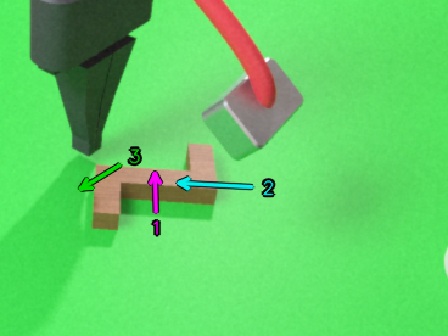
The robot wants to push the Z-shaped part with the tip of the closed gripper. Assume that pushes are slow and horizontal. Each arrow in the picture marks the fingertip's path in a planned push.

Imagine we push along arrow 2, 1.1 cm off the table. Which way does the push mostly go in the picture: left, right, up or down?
left

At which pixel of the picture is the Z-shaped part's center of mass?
[154, 184]

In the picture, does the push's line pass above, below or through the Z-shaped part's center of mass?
Through it

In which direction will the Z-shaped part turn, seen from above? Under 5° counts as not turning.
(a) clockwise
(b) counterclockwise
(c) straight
c
